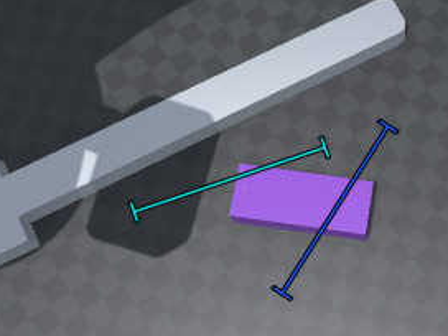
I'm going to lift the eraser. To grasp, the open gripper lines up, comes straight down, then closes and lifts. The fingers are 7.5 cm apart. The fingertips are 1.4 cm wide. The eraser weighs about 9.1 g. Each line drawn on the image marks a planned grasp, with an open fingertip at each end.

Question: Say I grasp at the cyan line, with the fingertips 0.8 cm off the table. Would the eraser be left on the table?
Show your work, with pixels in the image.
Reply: Open fingertips: [134, 211] and [324, 147]
Way in: clear.
The fingers overlap it by 0.3 cm from their tips.
They only catch its edge, so the first finger pushes it aside.
Answer: Yes.
